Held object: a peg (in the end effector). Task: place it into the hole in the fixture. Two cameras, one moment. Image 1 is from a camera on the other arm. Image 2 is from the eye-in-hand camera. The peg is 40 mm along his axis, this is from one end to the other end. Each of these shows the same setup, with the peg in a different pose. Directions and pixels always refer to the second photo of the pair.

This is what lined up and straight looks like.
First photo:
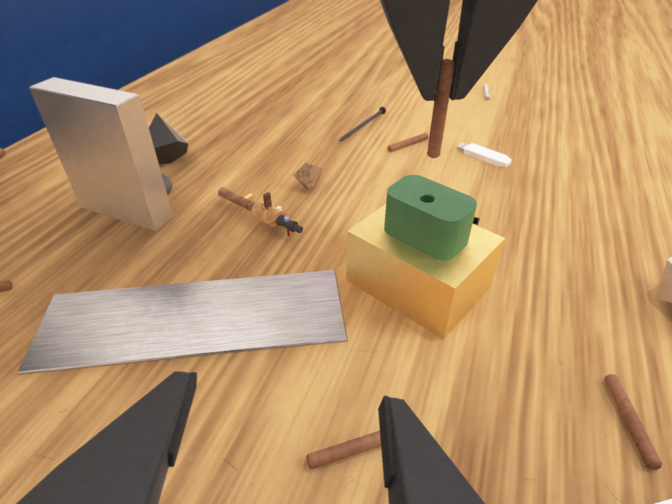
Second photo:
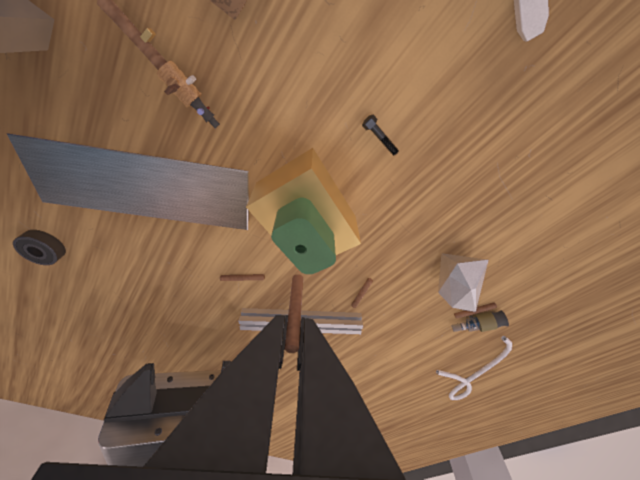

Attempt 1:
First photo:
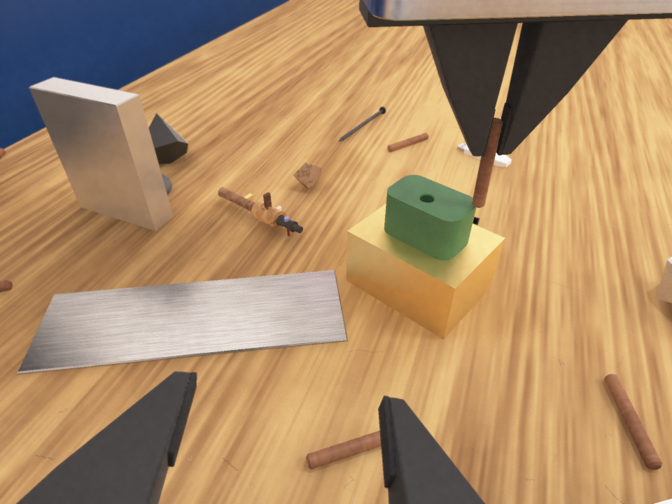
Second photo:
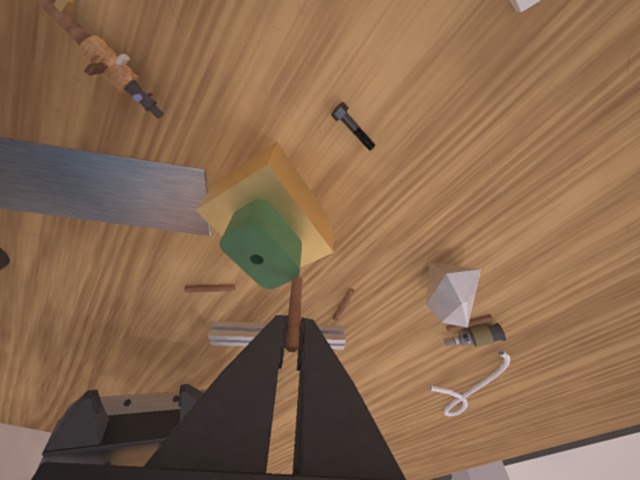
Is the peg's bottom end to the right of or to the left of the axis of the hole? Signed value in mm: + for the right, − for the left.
21.2
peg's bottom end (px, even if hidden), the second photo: (297, 279)
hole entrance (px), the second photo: (256, 260)

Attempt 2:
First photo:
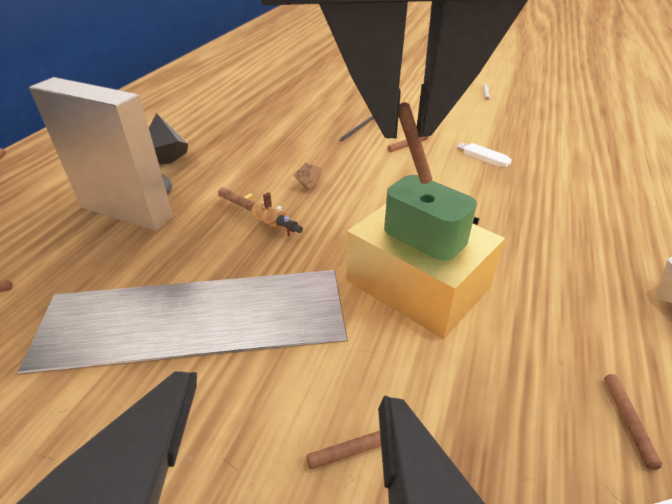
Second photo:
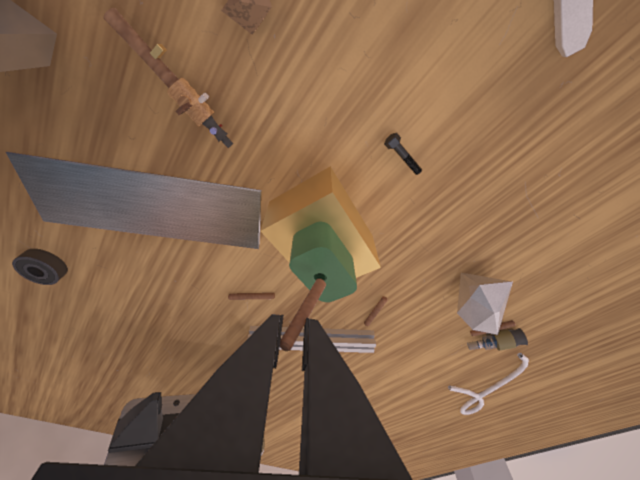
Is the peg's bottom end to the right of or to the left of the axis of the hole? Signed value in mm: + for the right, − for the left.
0.8
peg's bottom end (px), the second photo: (321, 282)
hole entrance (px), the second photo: (319, 278)

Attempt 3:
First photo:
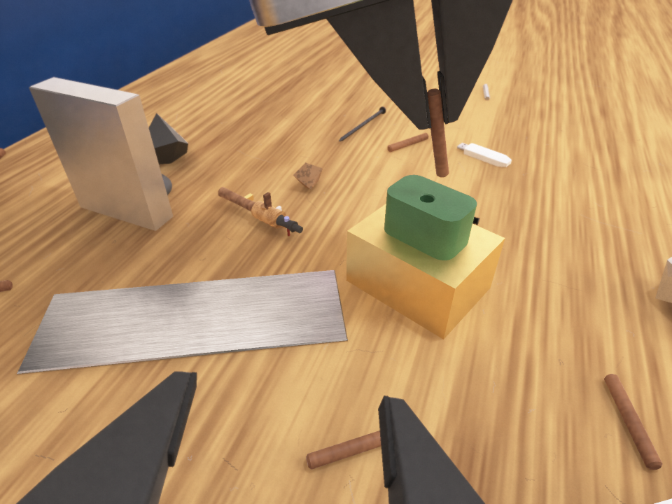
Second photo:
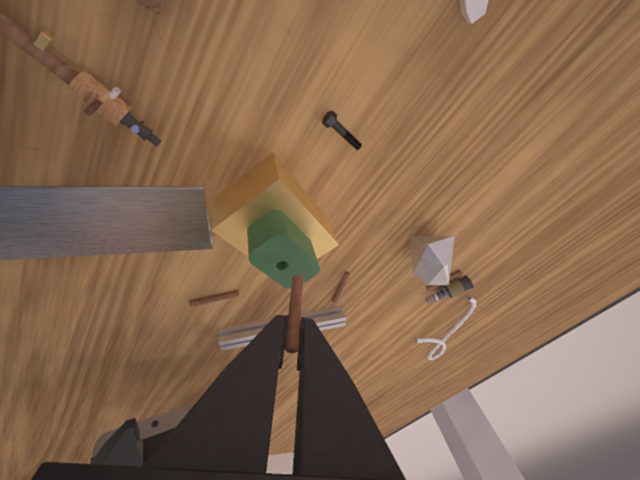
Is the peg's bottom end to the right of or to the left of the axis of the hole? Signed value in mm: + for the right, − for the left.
6.8
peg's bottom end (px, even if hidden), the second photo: (298, 277)
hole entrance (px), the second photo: (282, 266)

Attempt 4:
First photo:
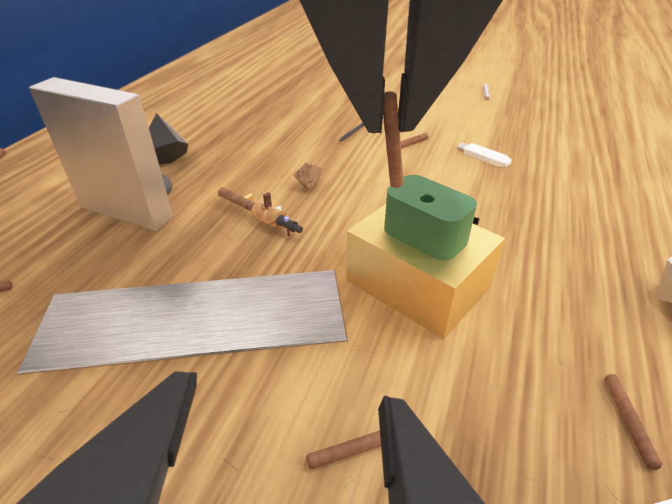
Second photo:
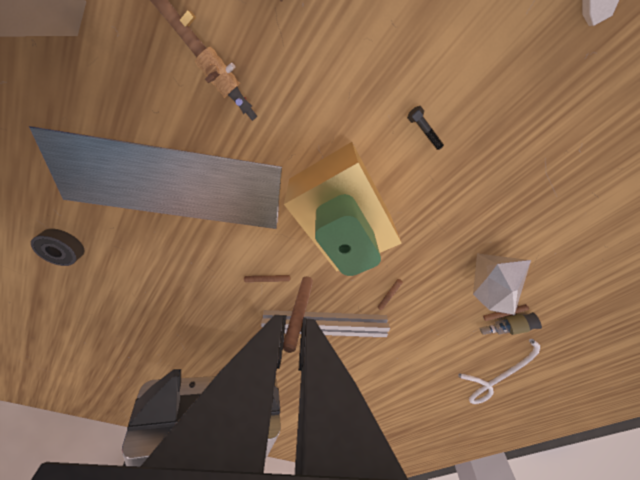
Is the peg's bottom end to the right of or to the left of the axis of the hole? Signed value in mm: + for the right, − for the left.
-19.4
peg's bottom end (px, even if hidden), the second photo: (307, 279)
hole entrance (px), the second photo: (344, 249)
